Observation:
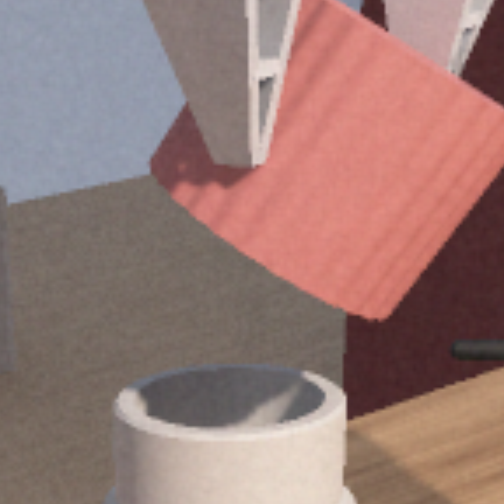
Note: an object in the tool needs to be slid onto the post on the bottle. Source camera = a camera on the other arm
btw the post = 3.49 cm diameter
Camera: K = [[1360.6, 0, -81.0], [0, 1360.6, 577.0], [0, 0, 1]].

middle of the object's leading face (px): (268, 237)
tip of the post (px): (228, 396)
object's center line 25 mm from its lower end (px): (380, 75)
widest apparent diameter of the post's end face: 224 px
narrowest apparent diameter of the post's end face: 71 px
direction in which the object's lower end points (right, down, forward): [-0.47, 0.74, 0.48]
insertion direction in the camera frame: [0.09, 0.90, 0.43]
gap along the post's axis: 24.9 mm
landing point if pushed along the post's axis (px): (264, 404)
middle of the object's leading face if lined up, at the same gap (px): (230, 233)
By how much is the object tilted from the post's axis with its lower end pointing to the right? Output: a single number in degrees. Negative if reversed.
-33.9
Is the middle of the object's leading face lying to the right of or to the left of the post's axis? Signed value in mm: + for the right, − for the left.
+5.3
